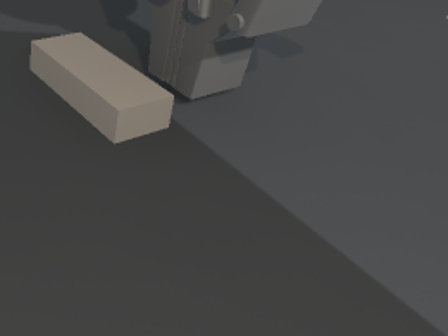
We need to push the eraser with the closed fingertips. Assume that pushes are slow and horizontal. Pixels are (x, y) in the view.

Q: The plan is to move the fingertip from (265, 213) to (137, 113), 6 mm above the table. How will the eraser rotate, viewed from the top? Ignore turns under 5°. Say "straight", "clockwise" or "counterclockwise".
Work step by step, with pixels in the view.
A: In the view, it goes mostly left.
The center of mass is at (94, 81).
The push's line passes through the center of mass.
Pushing left, through the center of mass, slides it with almost no turn.
Answer: straight
